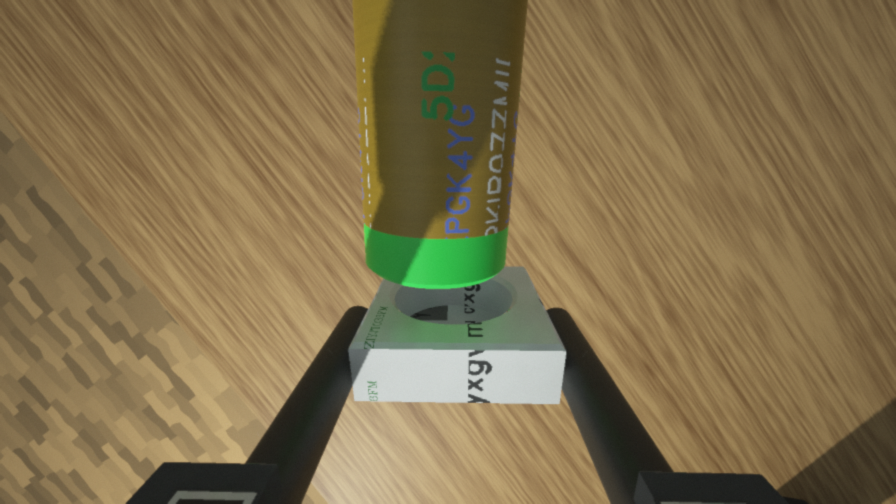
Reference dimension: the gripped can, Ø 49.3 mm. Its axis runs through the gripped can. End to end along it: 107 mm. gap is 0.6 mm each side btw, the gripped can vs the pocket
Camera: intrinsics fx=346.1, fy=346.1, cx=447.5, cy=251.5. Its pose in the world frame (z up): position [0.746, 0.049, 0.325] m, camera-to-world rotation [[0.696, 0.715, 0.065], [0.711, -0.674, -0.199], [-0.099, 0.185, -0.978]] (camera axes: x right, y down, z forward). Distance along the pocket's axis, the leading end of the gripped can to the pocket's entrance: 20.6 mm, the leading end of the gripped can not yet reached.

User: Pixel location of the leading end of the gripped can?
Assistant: (435, 262)
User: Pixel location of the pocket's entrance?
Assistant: (453, 291)
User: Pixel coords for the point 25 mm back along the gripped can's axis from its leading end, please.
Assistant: (437, 193)
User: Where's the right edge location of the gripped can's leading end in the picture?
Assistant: (498, 264)
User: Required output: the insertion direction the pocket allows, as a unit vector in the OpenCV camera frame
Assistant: [0.00, 0.94, 0.33]
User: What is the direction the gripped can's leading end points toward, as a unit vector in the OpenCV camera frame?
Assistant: [-0.03, 0.95, 0.31]
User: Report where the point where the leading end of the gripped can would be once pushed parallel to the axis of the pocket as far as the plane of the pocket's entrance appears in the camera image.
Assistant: (436, 313)
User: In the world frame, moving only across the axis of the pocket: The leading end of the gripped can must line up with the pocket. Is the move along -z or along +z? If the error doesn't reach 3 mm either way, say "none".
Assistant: -z
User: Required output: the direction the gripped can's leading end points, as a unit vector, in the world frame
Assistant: [0.68, -0.72, -0.13]
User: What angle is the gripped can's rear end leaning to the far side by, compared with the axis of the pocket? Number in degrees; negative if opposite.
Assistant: 1
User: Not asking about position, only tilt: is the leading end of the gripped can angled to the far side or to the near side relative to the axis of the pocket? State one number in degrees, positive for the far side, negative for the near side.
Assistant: -1
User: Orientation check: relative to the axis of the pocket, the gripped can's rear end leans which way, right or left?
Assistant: right
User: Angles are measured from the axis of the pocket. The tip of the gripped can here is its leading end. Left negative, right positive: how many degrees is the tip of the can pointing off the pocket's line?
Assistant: -2°
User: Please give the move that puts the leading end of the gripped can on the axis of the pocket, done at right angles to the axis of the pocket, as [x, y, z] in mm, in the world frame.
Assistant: [1.2, 5.4, -19.3]
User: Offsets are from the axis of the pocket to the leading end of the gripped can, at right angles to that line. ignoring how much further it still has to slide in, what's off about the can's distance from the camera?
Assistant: it's too close
